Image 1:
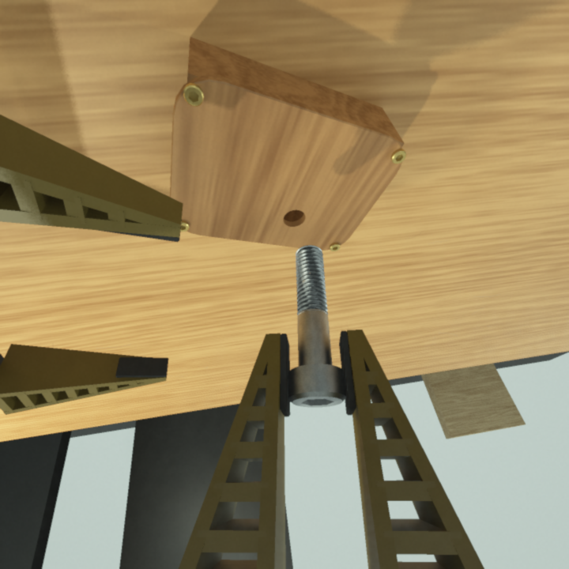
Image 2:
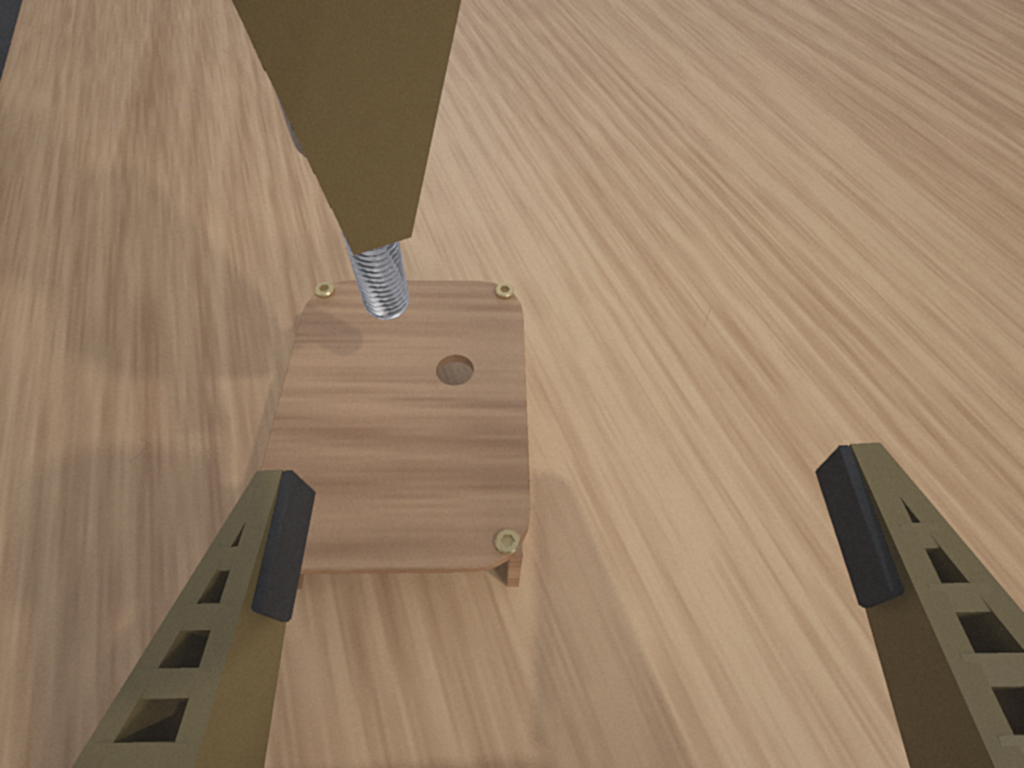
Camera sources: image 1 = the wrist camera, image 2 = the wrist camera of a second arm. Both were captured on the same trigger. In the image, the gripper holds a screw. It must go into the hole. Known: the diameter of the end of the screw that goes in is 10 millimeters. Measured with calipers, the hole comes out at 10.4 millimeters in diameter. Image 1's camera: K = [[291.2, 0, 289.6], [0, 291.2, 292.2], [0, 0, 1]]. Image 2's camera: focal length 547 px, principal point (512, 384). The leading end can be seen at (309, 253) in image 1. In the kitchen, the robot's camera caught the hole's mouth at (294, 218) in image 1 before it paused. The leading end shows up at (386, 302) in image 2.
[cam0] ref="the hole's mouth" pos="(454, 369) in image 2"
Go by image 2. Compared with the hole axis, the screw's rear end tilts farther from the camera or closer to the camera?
closer
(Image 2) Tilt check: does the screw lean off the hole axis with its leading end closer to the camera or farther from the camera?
farther
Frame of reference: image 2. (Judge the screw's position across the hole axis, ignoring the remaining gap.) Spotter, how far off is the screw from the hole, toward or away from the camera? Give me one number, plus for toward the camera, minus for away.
+2 mm
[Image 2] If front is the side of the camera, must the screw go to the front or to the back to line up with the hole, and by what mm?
To the back, 2 mm.
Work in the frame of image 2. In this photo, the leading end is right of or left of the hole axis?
left
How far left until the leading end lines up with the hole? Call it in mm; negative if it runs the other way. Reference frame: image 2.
-13
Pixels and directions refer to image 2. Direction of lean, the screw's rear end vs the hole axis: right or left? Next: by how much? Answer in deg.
right, 1°
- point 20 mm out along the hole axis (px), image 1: (302, 252)
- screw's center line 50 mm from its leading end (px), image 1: (316, 395)
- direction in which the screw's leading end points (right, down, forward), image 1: [-0.01, -0.85, 0.53]
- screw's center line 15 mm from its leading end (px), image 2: (376, 257)
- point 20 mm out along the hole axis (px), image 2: (449, 321)
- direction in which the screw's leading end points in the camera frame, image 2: [-0.07, 0.44, 0.90]
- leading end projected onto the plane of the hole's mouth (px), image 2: (406, 384)
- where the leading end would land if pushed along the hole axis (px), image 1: (294, 194)
